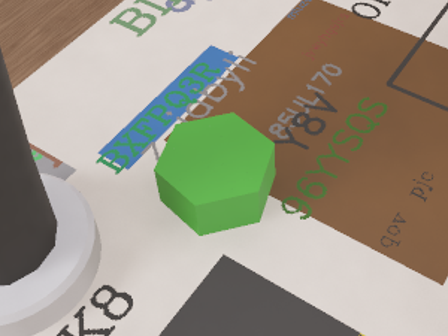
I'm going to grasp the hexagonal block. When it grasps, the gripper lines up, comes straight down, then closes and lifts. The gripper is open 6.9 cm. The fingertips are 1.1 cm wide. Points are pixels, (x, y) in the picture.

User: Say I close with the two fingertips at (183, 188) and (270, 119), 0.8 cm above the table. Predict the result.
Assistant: A finger hits the hexagonal block on the way in.
